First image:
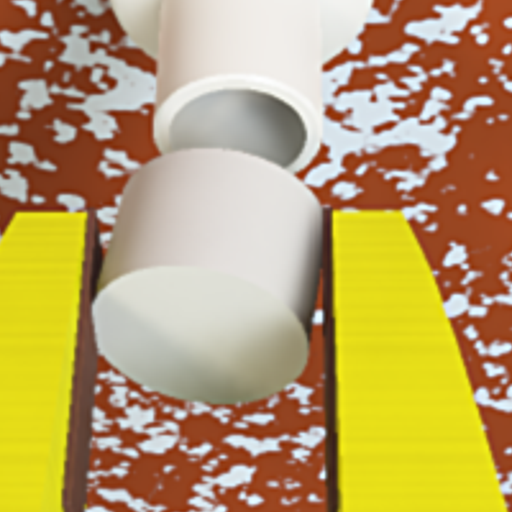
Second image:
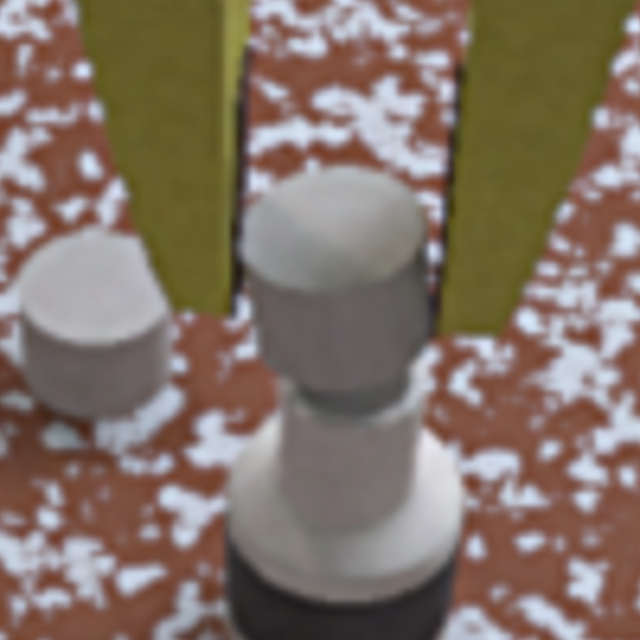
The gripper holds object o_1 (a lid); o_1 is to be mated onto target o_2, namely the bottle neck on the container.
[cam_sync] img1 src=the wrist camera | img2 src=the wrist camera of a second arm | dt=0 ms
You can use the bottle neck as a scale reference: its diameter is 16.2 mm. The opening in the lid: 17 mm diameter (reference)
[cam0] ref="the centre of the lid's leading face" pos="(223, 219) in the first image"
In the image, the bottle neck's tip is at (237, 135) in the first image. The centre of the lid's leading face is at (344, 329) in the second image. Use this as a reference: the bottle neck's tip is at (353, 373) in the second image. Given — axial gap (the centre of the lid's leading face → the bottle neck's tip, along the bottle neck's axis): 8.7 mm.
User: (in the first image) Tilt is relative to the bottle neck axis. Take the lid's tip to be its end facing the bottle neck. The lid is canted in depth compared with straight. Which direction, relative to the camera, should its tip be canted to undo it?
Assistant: Toward the camera
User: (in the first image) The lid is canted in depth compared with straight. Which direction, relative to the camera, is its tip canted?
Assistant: Away from the camera
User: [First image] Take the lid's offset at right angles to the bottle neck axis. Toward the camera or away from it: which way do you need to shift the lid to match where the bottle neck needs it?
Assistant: Toward
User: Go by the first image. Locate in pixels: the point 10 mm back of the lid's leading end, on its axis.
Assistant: (206, 302)
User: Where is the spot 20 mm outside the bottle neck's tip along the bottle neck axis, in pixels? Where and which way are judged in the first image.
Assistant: (234, 305)
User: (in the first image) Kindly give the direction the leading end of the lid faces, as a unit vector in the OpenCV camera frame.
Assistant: [0.15, -0.76, 0.63]
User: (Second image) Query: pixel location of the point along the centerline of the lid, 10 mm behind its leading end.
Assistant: (336, 258)
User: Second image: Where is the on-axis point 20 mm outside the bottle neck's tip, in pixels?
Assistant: (362, 241)
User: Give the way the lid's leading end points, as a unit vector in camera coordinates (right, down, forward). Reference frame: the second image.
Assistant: [0.11, 0.66, 0.74]
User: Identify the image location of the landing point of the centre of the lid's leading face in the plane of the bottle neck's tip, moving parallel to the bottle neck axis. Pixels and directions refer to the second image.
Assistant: (340, 385)
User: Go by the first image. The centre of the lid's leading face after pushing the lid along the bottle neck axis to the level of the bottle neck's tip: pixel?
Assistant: (225, 149)
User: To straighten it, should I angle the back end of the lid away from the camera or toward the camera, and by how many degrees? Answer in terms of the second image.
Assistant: Toward the camera, 3.3 degrees
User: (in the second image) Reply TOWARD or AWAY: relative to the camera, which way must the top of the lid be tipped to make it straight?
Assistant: TOWARD
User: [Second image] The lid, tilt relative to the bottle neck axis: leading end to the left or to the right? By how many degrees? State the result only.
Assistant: right, 7.7°
